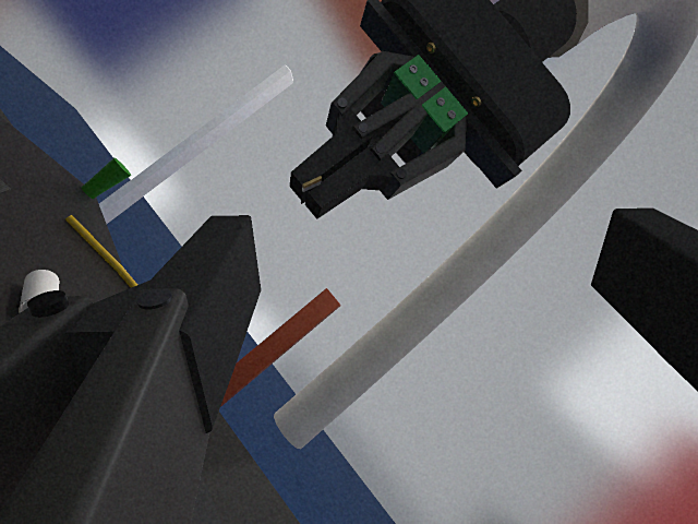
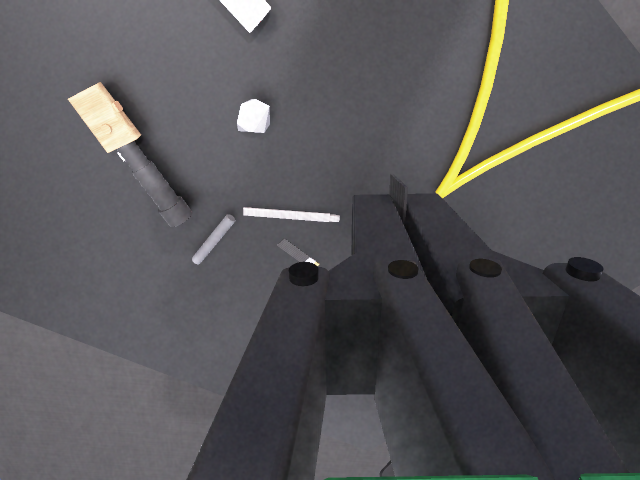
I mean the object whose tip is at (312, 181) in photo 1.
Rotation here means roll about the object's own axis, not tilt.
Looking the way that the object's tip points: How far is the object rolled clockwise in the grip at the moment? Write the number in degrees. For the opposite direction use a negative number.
-13
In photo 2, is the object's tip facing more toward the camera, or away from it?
Away
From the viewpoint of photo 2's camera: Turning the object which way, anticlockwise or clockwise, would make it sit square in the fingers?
Clockwise
